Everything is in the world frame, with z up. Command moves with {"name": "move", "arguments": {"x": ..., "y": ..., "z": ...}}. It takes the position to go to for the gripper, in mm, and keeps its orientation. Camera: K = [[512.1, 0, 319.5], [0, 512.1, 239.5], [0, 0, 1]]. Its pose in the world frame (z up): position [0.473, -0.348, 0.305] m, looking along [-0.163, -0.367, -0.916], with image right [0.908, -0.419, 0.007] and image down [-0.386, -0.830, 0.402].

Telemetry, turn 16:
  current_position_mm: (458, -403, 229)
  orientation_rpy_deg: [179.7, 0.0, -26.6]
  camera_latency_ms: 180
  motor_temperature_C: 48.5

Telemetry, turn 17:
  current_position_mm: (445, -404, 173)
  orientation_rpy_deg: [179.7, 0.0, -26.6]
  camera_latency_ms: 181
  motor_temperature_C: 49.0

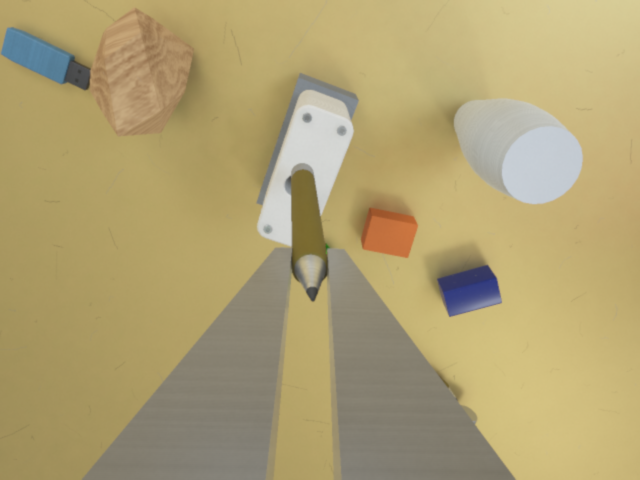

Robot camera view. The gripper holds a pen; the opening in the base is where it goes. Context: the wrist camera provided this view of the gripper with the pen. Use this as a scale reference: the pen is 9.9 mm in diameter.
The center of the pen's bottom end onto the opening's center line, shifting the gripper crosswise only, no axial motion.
{"name": "move", "arguments": {"x": 438, "y": -412, "z": 173}}
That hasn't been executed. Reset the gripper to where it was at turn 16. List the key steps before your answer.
Now at (445, -404, 173)
Move by (13, 1, 56)
x: 445 + 13 = 458
y: -404 + 1 = -403
z: 173 + 56 = 229
So: {"name": "move", "arguments": {"x": 458, "y": -403, "z": 229}}
